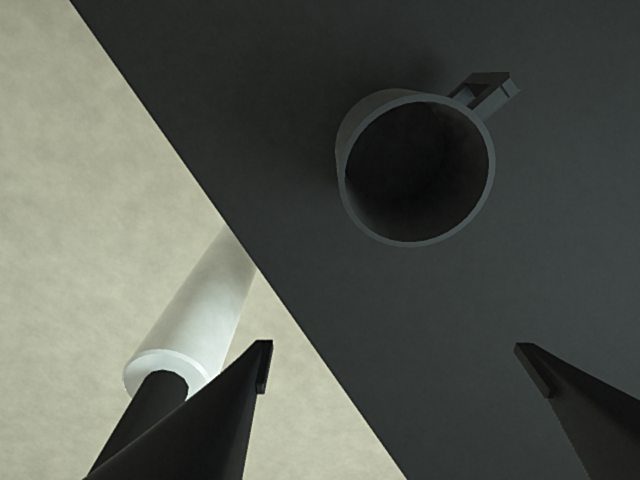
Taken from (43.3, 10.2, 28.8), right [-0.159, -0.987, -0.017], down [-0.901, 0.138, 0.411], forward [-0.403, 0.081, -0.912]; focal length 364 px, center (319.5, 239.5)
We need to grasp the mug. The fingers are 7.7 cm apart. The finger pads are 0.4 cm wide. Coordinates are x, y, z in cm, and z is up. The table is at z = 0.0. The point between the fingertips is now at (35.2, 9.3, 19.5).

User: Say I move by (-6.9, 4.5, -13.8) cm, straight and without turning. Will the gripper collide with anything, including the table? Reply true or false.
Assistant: false

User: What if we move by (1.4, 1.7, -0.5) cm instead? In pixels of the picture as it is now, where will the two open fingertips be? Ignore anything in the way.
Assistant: (215, 306) and (454, 308)

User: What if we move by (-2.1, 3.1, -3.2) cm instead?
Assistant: (224, 341) and (402, 343)

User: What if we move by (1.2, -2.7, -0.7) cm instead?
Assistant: (352, 291) and (594, 293)

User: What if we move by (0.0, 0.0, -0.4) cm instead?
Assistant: (274, 336) and (508, 339)

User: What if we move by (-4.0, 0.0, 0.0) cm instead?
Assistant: (296, 428) and (507, 431)

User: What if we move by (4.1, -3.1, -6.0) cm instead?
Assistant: (344, 162) and (529, 163)

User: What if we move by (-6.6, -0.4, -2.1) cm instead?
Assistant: (319, 427) and (492, 430)

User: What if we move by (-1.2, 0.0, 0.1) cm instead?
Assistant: (280, 372) and (513, 375)
